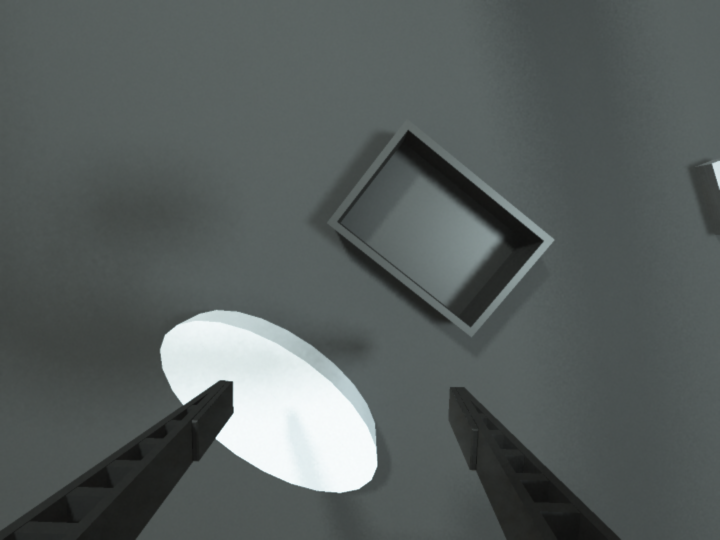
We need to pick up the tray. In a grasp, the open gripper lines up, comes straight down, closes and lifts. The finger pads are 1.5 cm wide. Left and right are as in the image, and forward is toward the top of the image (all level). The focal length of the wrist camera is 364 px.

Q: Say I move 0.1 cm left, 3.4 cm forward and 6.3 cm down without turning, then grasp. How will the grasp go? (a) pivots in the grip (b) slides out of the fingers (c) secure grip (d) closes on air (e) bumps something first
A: e

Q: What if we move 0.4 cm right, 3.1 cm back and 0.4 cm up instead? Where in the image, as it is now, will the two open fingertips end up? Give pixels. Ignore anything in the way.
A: (242, 469) and (458, 476)

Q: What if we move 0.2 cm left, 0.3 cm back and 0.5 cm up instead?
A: (225, 409) and (446, 415)

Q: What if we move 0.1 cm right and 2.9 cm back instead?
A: (237, 458) and (448, 465)
